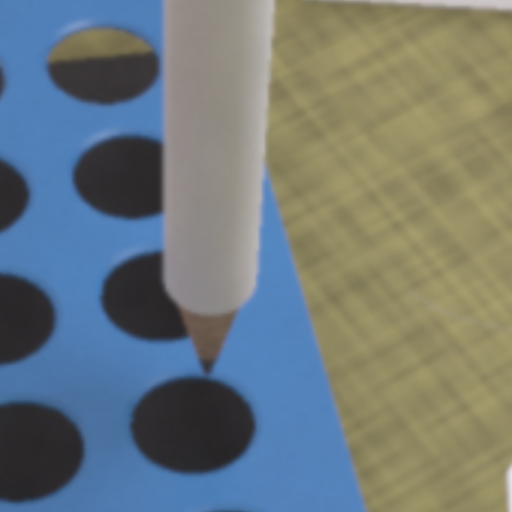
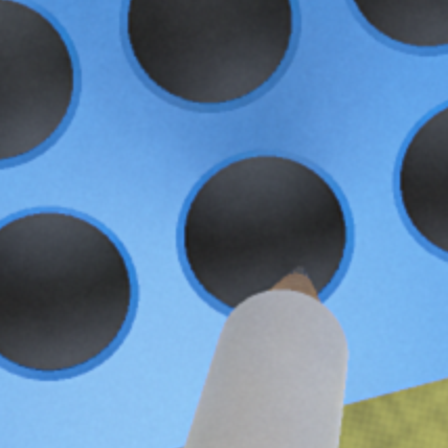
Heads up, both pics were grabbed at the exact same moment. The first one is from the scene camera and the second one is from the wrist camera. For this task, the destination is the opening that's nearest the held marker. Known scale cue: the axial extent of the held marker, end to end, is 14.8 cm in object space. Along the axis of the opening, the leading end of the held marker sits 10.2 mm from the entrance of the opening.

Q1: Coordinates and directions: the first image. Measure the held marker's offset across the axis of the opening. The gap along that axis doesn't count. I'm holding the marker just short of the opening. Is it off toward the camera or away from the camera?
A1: It's off away from the camera.

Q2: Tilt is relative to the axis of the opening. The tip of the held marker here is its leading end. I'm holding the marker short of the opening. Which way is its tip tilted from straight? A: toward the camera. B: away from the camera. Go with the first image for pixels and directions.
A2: B

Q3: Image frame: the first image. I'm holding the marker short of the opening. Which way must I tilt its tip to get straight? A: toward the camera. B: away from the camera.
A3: A

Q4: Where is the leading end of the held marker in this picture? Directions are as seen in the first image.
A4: [207, 372]

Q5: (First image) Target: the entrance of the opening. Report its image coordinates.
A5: [193, 421]

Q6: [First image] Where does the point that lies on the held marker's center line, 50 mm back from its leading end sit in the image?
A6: [212, 226]

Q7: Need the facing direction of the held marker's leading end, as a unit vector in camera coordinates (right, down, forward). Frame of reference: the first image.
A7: [-0.20, 0.49, 0.85]

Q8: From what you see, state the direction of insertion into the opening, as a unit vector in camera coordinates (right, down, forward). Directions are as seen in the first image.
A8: [-0.18, 0.61, 0.77]

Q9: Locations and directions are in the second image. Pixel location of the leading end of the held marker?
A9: [300, 272]

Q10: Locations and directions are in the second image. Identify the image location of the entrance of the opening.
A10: [265, 237]

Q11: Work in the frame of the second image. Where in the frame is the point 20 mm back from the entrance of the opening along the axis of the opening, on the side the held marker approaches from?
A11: [276, 277]

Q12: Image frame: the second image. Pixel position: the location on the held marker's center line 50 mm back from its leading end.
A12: [272, 399]

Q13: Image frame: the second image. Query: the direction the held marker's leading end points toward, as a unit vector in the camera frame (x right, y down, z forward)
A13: [0.10, -0.13, 0.99]

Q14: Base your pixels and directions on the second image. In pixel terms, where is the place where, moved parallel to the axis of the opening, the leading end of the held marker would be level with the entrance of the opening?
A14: [293, 252]

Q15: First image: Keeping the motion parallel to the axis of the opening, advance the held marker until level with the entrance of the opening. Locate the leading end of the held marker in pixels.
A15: [206, 405]

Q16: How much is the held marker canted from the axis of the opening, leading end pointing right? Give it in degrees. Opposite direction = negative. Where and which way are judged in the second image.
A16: 8.2
